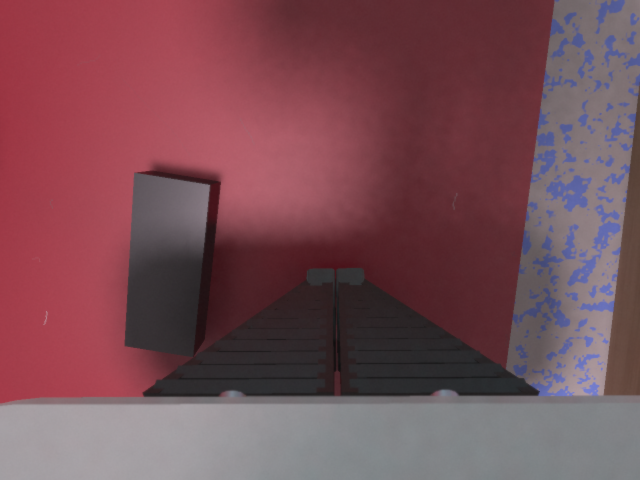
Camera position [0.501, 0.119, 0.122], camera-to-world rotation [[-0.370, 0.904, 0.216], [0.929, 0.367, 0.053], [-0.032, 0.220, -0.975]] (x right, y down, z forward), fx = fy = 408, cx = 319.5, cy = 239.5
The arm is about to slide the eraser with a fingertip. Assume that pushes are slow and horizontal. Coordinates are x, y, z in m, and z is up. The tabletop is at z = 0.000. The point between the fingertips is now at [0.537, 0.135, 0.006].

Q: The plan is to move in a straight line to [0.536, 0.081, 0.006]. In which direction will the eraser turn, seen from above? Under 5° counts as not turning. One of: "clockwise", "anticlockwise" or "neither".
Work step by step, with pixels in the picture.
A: The push goes from [335, 284] to [165, 211].
In the picture, it goes mostly left.
The center of mass is at [172, 264].
The push's line passes above the center of mass.
Pushing left, above the center of mass, turns it counterclockwise.
Answer: anticlockwise

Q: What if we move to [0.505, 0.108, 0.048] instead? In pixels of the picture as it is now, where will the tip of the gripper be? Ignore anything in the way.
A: [268, 146]
